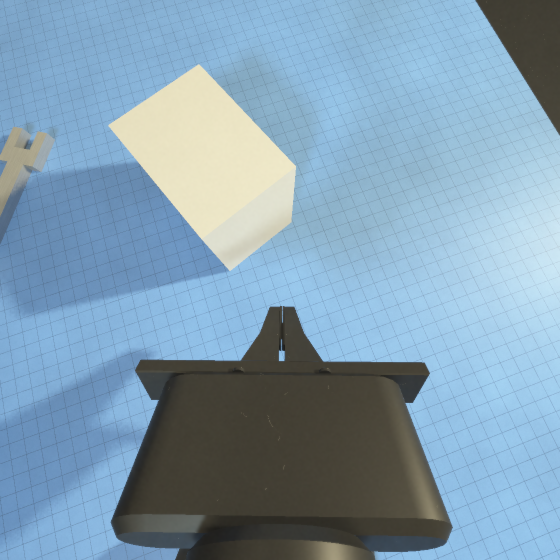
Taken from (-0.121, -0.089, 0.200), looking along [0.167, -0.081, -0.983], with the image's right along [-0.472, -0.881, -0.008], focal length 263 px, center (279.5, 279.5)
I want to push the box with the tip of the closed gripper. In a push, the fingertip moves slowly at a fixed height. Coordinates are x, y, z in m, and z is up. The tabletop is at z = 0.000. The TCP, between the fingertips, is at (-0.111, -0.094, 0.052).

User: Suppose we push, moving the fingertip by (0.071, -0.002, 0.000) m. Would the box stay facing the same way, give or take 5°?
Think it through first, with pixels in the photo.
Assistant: The push goes from (282, 308) to (229, 204).
In the photo, it goes mostly up.
The center of mass is at (216, 182). Projected to the push's height, it's at (211, 170).
The push's line passes through the center of mass.
Pushing up, through the center of mass, slides it with almost no turn.
Answer: Yes.

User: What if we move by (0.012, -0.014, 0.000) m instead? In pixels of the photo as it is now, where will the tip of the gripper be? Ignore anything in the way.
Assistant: (292, 278)

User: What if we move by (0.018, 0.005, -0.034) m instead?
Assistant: (263, 293)

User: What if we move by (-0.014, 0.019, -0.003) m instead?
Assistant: (264, 347)

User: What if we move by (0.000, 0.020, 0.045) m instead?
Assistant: (236, 324)

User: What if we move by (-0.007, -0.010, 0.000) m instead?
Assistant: (303, 310)

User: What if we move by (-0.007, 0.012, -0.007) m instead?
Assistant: (269, 330)

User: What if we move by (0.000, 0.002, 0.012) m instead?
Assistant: (277, 309)

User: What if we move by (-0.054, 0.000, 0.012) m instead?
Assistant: (334, 404)
